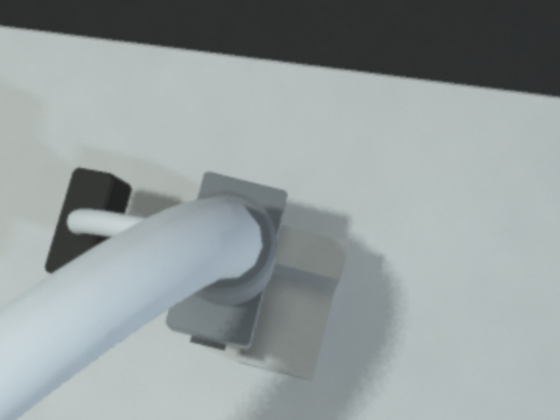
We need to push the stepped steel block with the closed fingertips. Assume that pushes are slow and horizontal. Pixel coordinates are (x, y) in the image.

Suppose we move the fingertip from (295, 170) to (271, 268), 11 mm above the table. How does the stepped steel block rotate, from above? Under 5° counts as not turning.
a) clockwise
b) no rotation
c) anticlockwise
c
